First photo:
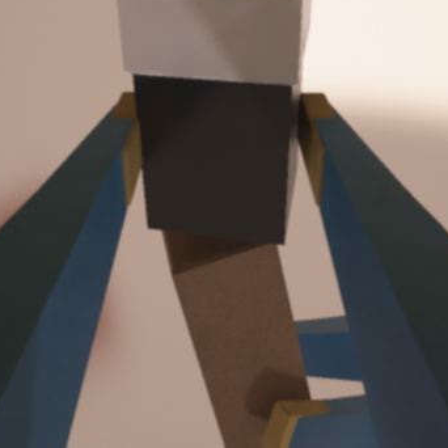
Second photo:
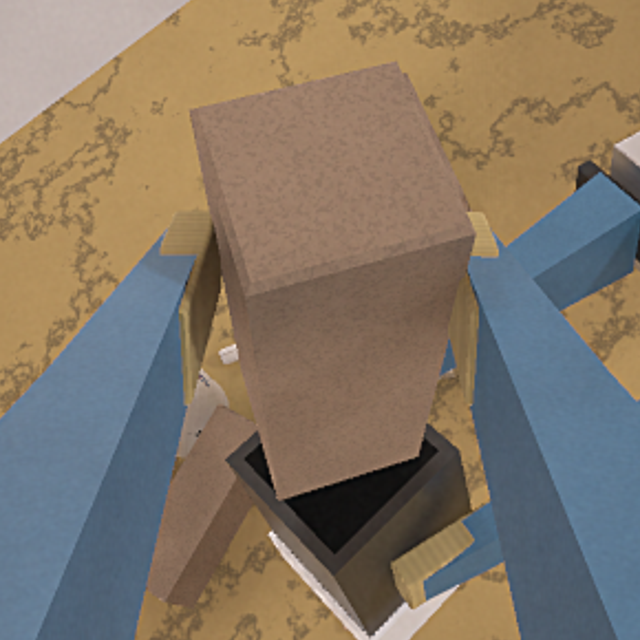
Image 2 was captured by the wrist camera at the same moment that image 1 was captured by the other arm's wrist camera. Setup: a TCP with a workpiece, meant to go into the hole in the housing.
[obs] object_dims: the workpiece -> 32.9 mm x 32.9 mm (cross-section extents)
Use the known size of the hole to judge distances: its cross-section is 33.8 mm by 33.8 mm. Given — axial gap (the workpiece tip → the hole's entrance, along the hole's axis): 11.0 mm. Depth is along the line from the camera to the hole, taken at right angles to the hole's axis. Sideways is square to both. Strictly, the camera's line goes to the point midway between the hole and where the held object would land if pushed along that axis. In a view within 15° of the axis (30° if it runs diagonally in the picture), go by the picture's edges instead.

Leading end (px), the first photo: (213, 227)
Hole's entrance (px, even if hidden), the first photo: (228, 195)
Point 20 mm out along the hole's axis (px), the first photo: (229, 244)
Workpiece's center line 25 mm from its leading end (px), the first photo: (229, 289)
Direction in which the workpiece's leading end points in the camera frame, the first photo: [-0.21, -0.91, -0.35]
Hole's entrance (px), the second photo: (339, 455)
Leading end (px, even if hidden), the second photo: (327, 413)
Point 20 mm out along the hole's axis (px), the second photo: (322, 416)
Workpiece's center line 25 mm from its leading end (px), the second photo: (327, 371)
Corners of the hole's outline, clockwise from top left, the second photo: (243, 458), (343, 367), (439, 450), (334, 555)
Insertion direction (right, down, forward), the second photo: [0.18, 0.61, 0.77]
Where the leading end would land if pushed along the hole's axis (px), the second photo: (336, 434)
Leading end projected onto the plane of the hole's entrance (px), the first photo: (212, 200)
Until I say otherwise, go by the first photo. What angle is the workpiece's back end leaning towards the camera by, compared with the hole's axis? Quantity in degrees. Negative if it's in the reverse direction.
7
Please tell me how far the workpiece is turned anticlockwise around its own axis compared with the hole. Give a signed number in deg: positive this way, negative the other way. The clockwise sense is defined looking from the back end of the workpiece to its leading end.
-25
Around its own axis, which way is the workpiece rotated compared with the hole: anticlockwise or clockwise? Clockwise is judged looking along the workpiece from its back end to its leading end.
Clockwise
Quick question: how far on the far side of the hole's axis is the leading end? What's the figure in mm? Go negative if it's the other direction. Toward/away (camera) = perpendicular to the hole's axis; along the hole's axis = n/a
-2
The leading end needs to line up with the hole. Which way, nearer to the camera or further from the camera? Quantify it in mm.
Further, 2 mm
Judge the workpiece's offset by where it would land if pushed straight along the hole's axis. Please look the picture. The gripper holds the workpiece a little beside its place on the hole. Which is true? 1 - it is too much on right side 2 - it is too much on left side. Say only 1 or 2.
2
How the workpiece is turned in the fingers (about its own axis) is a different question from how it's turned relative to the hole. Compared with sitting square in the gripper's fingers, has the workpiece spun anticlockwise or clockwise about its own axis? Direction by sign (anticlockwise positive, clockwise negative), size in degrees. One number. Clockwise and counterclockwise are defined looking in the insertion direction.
18
